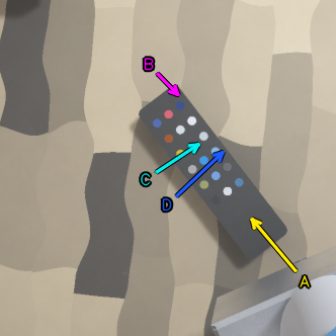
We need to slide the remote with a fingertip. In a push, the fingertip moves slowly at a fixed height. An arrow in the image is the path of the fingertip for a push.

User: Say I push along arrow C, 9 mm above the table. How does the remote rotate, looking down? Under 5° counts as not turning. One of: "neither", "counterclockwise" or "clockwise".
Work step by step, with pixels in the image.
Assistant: The push goes from (156, 171) to (198, 144).
In the image, it goes mostly right.
The center of mass is at (213, 171).
The push's line passes above the center of mass.
Pushing right, above the center of mass, turns it clockwise.
Answer: clockwise
